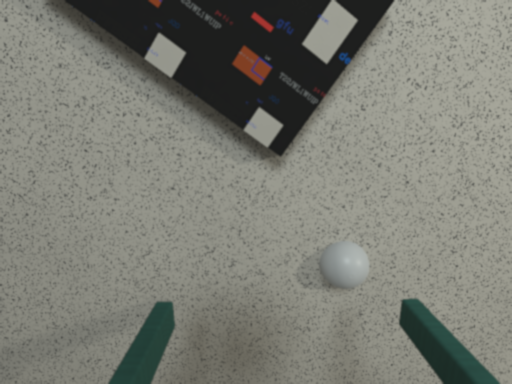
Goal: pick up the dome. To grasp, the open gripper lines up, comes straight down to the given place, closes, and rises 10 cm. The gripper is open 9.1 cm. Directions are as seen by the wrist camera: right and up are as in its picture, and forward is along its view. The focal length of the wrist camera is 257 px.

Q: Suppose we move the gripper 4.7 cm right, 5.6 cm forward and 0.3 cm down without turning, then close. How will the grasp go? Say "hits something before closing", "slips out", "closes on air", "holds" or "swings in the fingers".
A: slips out

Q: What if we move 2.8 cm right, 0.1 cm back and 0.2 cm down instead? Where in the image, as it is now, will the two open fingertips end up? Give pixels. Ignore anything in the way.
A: [244, 320] and [472, 318]

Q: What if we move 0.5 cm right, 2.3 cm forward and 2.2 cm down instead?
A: [198, 337] and [383, 335]
